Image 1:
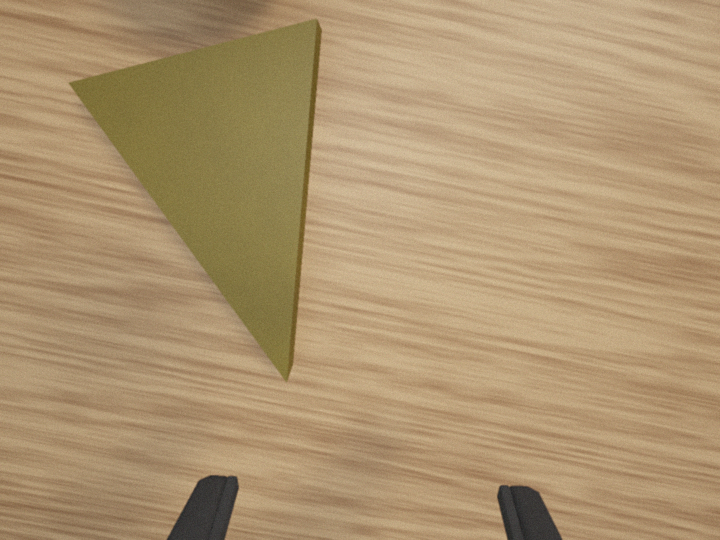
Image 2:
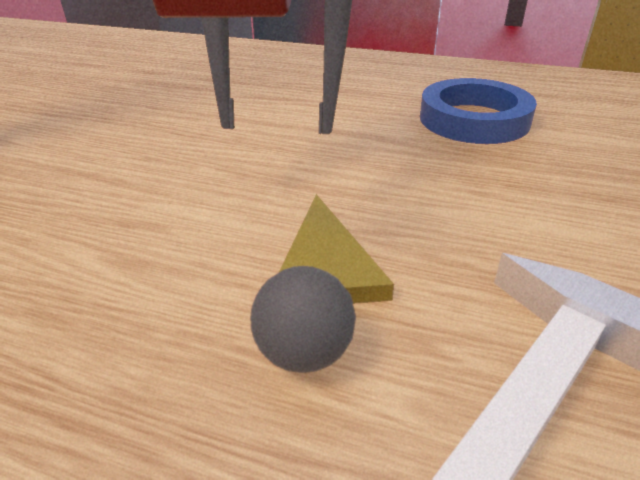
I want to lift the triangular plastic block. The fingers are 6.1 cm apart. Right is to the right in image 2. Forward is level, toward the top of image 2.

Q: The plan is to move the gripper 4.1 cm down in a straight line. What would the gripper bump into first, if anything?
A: Nothing
